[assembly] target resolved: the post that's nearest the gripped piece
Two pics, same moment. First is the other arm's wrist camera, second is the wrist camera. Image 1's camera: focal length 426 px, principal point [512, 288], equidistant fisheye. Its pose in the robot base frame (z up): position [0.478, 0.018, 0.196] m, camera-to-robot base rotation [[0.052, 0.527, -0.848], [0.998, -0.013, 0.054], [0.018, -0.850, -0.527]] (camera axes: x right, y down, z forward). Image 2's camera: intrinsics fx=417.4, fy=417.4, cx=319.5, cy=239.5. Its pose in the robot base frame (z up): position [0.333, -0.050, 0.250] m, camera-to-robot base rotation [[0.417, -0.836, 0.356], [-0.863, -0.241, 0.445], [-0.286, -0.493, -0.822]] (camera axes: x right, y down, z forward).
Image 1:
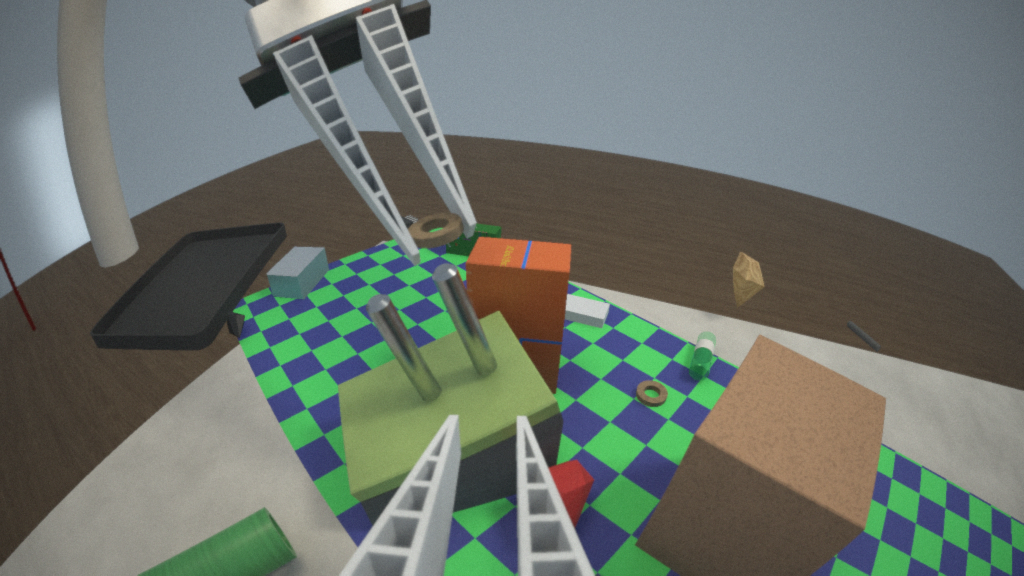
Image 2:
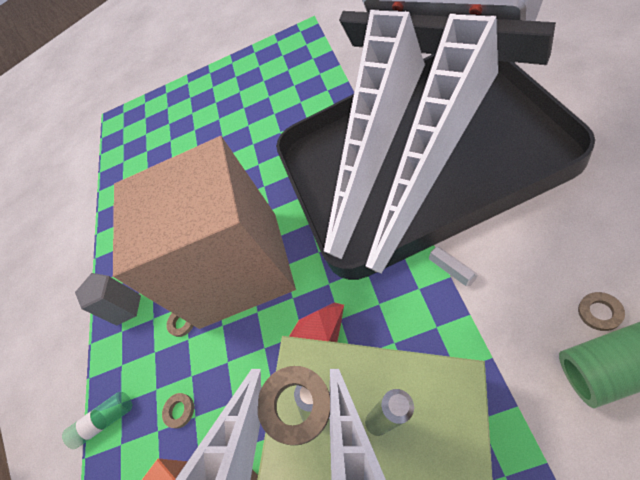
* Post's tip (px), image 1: [442, 268]
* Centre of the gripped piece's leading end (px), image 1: [437, 234]
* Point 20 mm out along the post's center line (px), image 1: [423, 224]
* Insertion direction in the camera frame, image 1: [0.25, 0.76, 0.60]
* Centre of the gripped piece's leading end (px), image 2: [295, 405]
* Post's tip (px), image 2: [310, 393]
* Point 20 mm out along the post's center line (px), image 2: [308, 381]
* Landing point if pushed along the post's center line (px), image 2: [297, 410]
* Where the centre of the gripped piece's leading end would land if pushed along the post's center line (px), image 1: [447, 258]
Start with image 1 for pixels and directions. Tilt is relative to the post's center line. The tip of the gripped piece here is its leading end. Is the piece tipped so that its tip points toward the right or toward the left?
Its tip points toward the left.
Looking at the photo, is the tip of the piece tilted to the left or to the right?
To the left.
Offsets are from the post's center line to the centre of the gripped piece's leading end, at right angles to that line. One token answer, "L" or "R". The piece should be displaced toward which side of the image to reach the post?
L
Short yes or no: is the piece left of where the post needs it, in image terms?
No
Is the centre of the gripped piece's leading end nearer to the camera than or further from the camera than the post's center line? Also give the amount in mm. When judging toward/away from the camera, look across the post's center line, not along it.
Further, 5.6 mm
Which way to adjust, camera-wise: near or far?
Near.
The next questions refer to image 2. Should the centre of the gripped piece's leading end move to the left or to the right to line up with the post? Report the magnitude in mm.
Right, 3.9 mm
